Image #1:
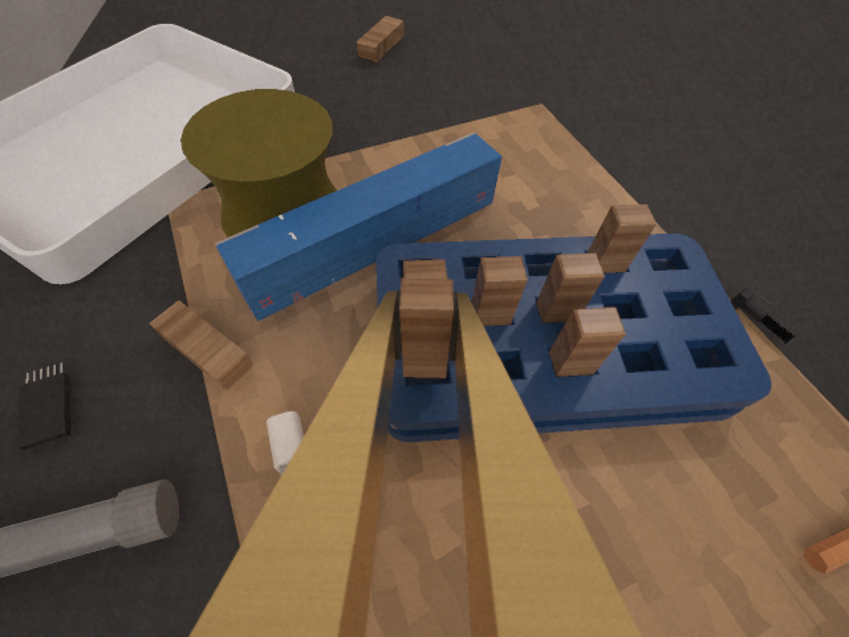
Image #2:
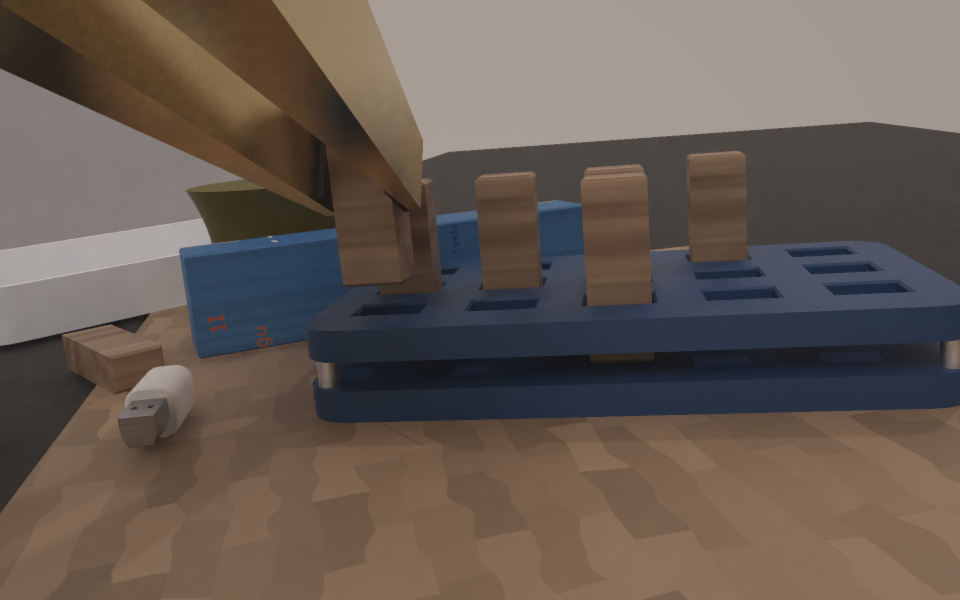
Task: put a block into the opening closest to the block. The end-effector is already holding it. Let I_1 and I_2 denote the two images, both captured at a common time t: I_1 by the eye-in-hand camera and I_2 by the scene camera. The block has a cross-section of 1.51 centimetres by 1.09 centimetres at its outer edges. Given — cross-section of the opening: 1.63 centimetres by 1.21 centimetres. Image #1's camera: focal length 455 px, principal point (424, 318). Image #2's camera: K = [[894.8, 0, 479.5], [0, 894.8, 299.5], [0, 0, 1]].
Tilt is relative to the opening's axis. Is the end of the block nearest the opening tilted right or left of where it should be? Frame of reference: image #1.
right
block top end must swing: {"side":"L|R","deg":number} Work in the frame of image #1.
{"side":"R","deg":2}
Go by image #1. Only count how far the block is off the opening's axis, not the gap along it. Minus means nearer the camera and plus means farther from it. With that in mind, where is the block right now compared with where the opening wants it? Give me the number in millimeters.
-2.0 mm
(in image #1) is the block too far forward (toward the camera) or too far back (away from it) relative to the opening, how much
too far forward, 2.0 mm
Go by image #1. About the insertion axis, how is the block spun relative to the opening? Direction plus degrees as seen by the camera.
CW 6°
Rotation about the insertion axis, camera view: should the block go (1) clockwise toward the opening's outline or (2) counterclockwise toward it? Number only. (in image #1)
2
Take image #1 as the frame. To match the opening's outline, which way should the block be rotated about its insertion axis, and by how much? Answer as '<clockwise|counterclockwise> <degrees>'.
counterclockwise 6
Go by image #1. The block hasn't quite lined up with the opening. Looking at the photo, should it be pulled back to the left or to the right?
It should be pulled back to the right.
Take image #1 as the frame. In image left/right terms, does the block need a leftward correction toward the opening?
No
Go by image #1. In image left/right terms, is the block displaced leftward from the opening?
Yes
